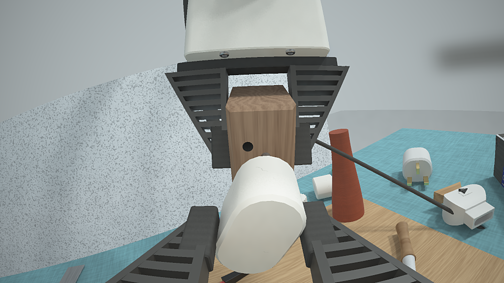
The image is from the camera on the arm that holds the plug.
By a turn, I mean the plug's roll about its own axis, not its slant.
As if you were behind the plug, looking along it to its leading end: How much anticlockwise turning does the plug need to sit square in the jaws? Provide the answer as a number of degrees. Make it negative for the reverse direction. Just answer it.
25.4
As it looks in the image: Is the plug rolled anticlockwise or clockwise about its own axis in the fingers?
Clockwise
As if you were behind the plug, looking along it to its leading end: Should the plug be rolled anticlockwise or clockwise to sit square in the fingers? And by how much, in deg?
Anticlockwise, 25.4 deg
